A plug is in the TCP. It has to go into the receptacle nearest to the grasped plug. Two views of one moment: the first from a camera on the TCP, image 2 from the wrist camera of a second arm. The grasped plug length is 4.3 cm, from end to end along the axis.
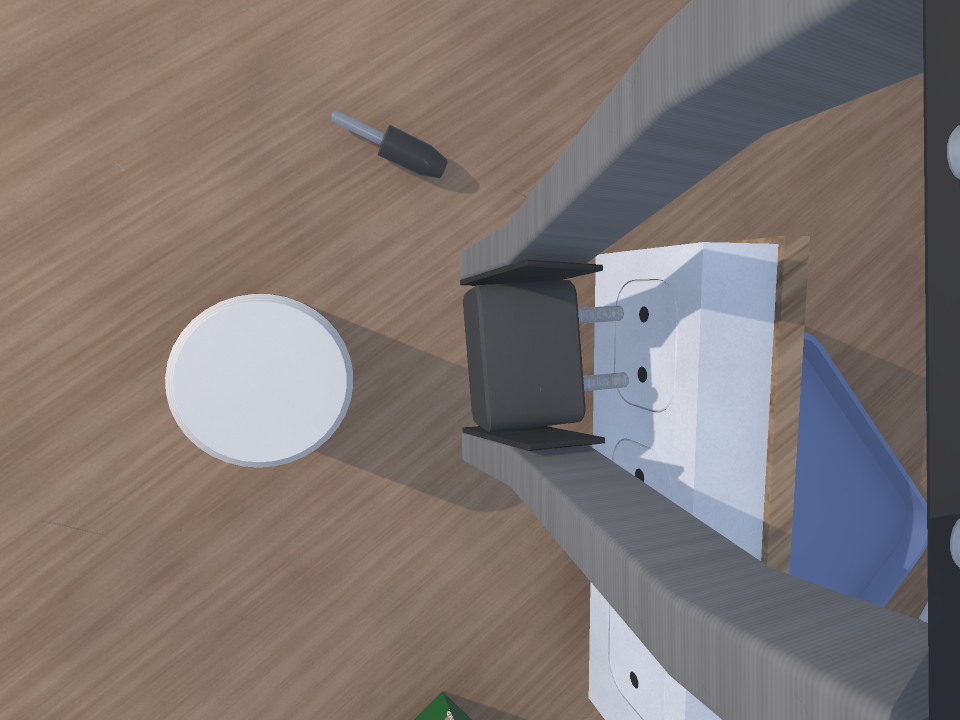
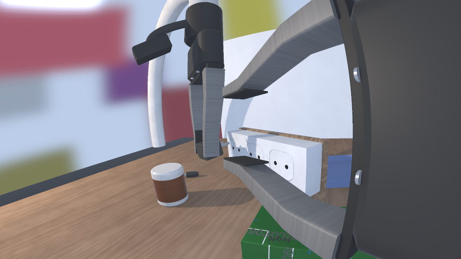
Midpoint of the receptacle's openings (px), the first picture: (643, 344)
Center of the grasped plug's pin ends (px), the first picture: (623, 346)
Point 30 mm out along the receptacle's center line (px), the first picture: (557, 348)
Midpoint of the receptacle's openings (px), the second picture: (236, 149)
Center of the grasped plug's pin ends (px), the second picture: (226, 142)
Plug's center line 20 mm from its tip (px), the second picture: (214, 146)
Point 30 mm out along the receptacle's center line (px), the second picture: (218, 152)
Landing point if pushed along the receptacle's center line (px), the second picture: (234, 140)
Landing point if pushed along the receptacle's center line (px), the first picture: (669, 344)

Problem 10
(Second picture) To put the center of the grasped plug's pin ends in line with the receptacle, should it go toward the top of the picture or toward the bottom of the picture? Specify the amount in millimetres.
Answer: Down, 12.9 mm

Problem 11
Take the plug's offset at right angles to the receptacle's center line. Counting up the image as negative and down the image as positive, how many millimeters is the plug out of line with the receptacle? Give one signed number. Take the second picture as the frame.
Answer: -12.9 mm

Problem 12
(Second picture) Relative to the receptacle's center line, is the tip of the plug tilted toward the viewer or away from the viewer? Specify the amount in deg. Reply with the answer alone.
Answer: Away, 1°

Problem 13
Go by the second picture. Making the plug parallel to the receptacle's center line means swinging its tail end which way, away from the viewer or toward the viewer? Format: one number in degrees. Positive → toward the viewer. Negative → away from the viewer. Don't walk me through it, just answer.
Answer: -1

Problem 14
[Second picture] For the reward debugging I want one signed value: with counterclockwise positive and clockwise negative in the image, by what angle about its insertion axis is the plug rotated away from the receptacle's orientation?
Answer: 6°

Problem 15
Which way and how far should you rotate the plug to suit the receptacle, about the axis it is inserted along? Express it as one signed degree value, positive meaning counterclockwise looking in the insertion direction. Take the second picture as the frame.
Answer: -6°

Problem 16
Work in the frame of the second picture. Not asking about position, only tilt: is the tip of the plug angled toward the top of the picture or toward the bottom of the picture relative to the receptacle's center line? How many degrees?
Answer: Up, 8°

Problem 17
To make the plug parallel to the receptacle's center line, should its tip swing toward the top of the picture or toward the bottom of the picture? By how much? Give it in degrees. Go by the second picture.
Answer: Down, 8°
